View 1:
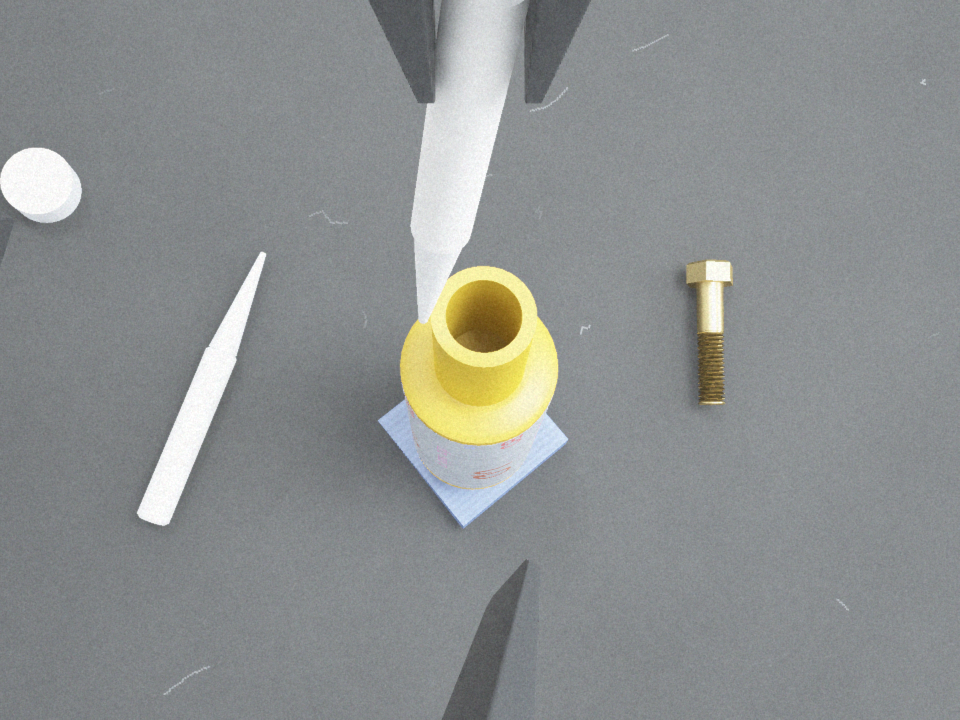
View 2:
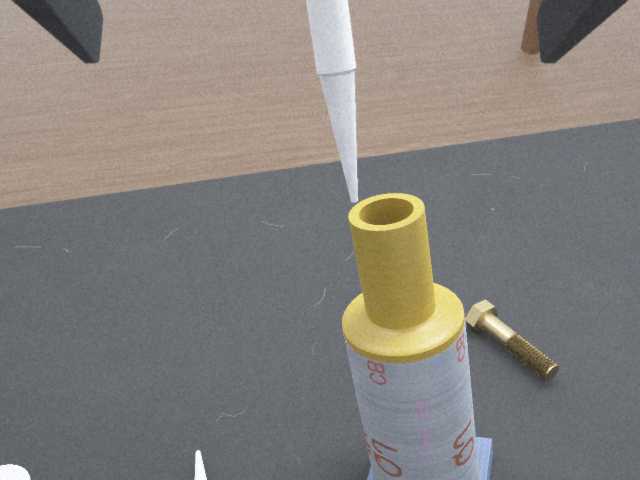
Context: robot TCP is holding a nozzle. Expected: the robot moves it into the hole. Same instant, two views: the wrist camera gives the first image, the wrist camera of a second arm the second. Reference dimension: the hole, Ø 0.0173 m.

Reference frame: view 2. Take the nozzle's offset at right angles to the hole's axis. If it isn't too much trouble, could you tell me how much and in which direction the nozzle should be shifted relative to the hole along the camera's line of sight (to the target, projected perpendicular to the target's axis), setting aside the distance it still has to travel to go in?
10.8 mm away from the camera
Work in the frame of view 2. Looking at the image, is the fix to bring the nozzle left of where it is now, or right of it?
The fix is to bring it right.
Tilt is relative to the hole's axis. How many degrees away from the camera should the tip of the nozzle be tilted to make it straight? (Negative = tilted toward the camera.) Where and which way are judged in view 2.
9°
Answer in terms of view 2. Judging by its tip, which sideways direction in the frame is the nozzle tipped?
Left
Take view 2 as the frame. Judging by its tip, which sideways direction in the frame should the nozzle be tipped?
Right
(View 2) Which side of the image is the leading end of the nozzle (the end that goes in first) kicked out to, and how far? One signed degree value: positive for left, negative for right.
2°
